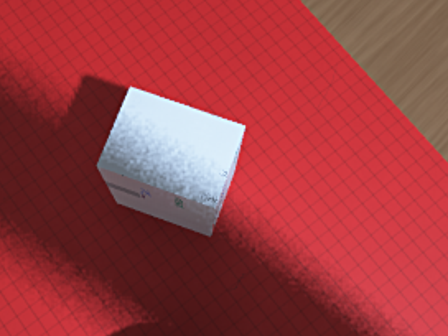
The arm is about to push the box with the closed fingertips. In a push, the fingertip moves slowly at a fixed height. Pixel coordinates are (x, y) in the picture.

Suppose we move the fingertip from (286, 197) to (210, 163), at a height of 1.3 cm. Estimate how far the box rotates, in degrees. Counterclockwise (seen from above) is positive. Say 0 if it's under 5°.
27
